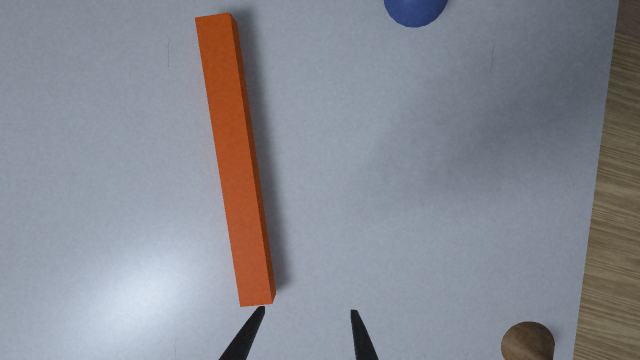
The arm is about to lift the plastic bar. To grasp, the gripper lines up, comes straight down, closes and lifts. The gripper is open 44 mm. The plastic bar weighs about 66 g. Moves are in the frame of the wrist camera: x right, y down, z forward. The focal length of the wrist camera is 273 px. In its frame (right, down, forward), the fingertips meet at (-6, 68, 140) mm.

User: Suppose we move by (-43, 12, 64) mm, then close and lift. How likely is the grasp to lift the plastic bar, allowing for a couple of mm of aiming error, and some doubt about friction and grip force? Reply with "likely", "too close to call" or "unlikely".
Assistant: likely

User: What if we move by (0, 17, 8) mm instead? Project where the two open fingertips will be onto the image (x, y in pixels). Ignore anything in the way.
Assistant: (268, 334) and (348, 338)

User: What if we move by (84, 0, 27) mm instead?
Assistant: (410, 289) and (483, 291)

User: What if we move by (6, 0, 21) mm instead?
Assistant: (282, 293) and (356, 295)

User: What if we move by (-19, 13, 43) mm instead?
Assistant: (249, 298) and (314, 300)

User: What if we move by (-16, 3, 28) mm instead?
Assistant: (247, 293) and (318, 296)
